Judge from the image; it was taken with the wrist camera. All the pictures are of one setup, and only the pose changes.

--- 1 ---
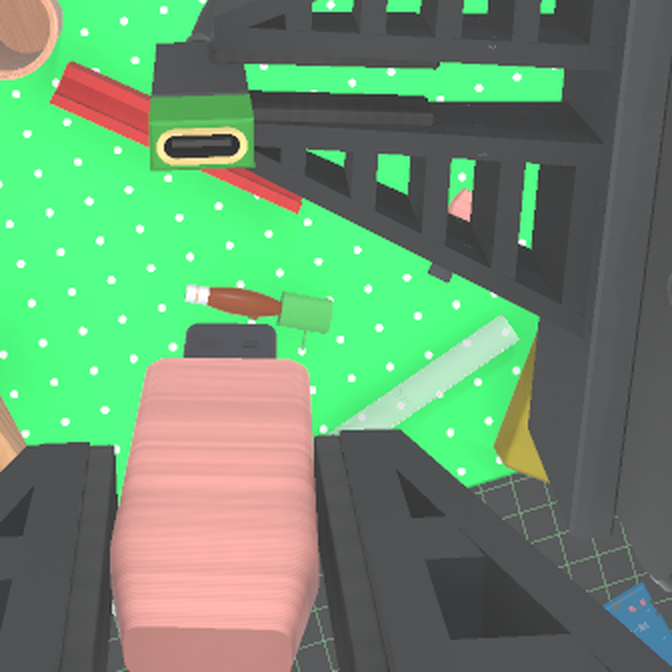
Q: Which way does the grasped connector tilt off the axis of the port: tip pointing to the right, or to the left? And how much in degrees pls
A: 5° right
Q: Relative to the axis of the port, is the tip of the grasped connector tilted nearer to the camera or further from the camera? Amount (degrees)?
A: 0°
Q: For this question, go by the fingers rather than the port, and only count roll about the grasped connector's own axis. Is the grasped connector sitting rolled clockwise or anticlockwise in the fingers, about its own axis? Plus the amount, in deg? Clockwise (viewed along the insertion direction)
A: 0°
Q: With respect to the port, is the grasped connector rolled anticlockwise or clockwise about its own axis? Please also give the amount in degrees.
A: 0°
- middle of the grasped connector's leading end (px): (231, 334)
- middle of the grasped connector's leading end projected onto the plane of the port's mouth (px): (222, 217)

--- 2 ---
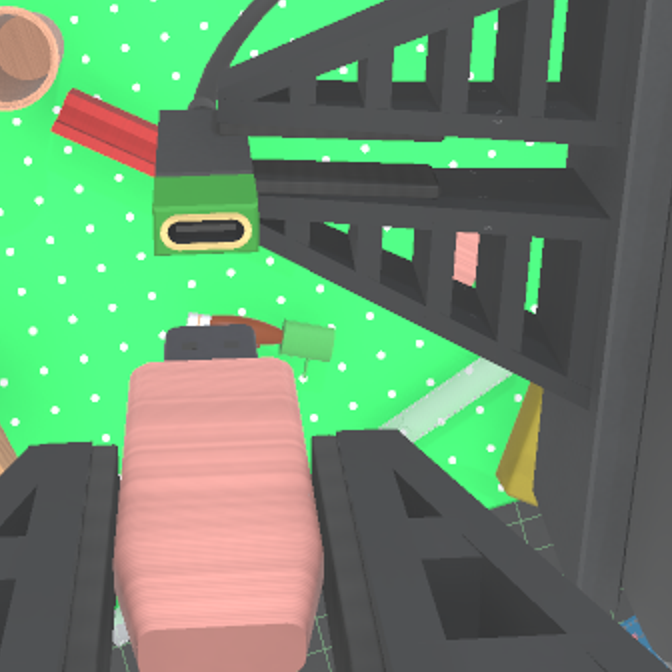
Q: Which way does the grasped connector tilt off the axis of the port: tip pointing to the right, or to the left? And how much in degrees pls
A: 0°
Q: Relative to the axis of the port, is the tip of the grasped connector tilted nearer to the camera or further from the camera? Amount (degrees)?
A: 0°
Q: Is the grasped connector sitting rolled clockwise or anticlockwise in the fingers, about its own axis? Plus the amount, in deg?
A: 0°
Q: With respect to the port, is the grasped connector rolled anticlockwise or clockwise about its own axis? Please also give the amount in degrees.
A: 0°
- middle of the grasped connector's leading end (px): (210, 335)
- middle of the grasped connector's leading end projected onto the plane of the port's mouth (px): (206, 231)

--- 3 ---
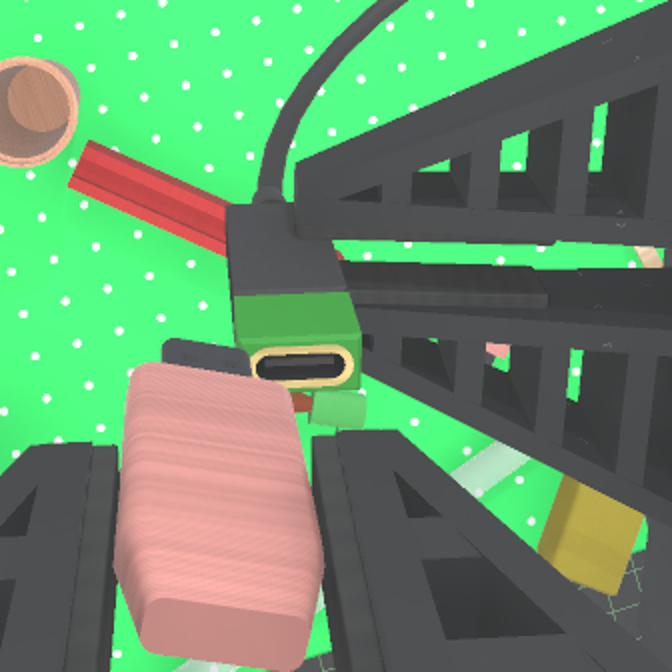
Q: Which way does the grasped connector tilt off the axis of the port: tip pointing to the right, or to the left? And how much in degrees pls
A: 1° left
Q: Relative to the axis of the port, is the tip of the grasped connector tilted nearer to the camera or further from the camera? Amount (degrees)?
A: 4° further
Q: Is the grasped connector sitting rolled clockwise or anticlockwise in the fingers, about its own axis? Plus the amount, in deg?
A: 13° clockwise
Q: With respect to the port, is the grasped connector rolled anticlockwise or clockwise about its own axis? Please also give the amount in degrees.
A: 13° clockwise
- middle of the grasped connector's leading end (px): (205, 354)
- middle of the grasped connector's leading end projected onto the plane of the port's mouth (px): (204, 341)

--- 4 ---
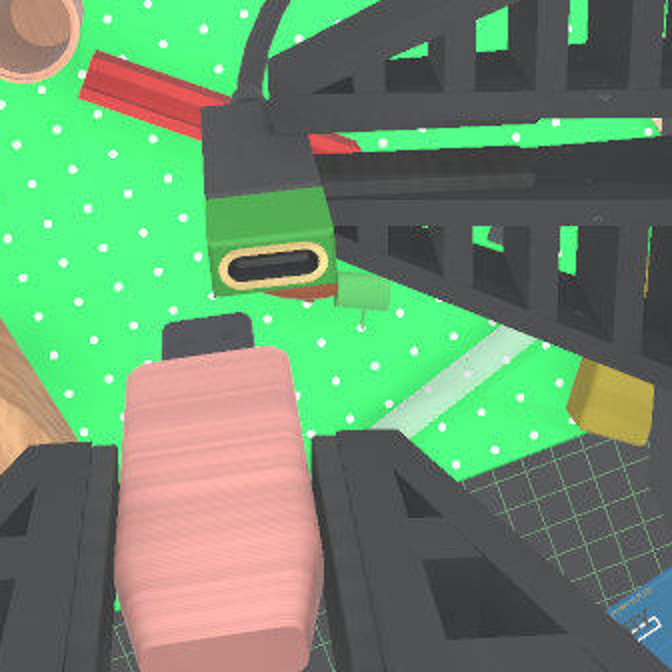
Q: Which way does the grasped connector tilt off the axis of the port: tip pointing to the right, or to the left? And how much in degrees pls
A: 0°
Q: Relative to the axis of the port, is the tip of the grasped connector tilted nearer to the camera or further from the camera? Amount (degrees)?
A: 1° further
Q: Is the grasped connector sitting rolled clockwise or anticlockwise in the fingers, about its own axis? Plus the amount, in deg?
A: 6° anticlockwise
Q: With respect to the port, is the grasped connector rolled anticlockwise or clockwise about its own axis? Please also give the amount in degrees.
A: 2° anticlockwise
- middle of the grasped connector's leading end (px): (206, 326)
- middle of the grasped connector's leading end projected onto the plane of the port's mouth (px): (206, 312)

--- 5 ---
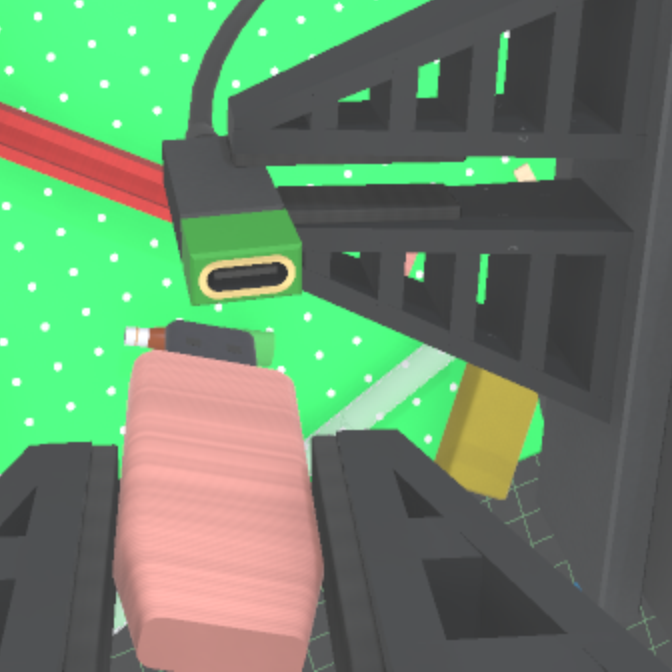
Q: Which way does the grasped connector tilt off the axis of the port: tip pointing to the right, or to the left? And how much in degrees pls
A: 7° right
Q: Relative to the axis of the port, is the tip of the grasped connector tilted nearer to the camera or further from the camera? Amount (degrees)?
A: 2° further
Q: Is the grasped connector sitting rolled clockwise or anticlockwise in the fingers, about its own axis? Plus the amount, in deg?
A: 13° clockwise
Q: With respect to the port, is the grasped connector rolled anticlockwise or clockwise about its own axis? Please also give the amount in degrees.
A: 13° clockwise
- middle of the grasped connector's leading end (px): (209, 335)
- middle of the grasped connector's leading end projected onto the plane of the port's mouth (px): (194, 272)

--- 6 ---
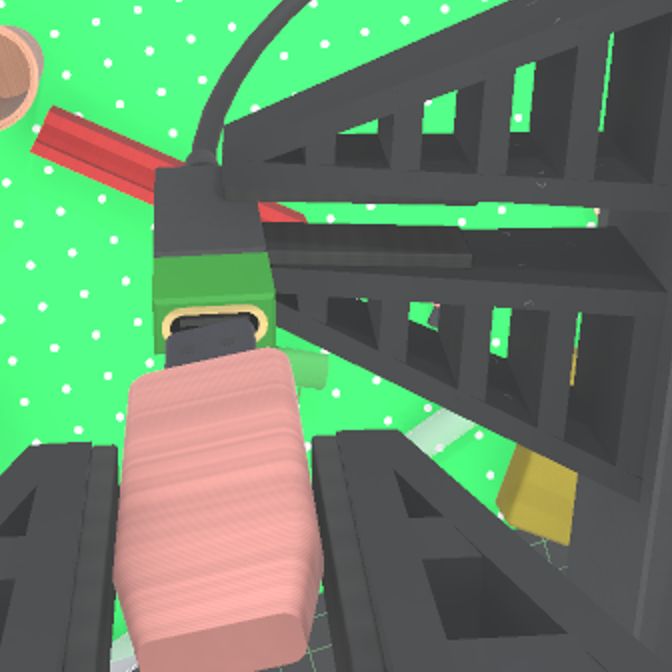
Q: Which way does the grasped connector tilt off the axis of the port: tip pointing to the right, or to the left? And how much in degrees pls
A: 1° right
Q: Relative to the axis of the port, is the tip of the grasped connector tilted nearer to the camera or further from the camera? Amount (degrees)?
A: 0°
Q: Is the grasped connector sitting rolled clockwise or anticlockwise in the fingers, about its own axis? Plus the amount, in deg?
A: 11° anticlockwise
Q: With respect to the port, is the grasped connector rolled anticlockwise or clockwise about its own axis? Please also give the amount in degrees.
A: 11° anticlockwise
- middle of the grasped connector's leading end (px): (209, 335)
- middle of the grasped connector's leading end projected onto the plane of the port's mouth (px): (208, 314)

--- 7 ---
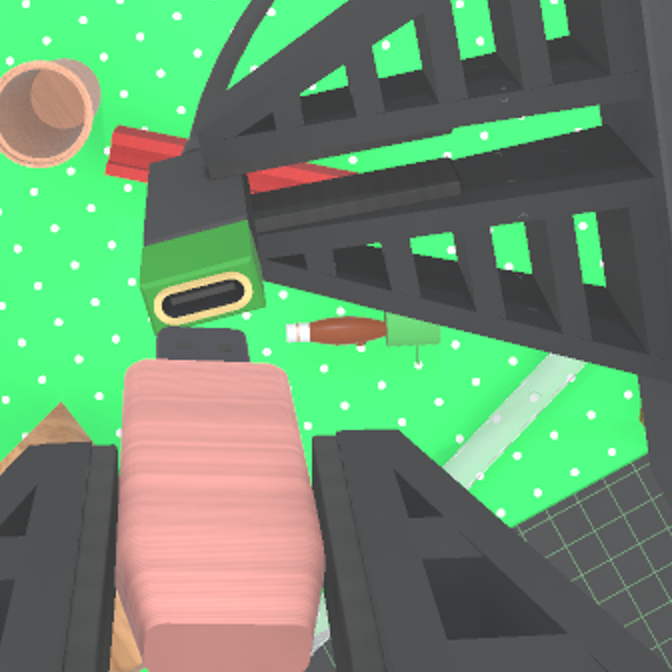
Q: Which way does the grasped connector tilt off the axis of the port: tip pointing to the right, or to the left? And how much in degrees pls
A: 2° left
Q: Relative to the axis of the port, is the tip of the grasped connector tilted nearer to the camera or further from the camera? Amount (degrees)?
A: 1° further
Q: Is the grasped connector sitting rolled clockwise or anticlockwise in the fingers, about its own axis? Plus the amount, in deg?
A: 6° clockwise
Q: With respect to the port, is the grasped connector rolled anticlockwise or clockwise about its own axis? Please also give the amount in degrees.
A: 20° clockwise
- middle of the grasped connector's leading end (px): (201, 338)
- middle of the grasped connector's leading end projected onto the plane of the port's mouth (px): (200, 286)

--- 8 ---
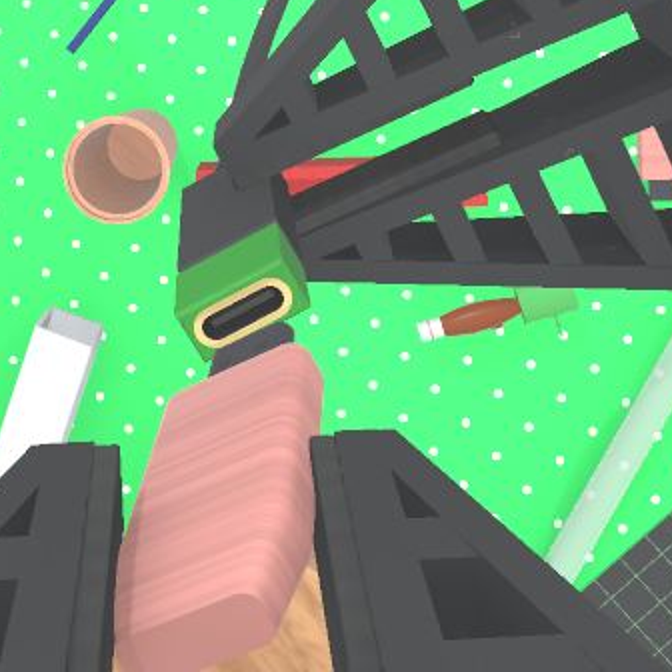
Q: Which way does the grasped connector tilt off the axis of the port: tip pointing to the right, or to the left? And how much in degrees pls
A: 9° right
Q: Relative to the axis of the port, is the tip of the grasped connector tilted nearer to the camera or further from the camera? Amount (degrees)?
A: 1° further
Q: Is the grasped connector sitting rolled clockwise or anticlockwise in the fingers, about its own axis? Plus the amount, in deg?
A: 29° anticlockwise
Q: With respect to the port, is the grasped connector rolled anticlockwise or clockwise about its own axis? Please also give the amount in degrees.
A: 0°
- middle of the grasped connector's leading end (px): (254, 345)
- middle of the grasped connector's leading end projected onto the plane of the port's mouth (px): (252, 322)
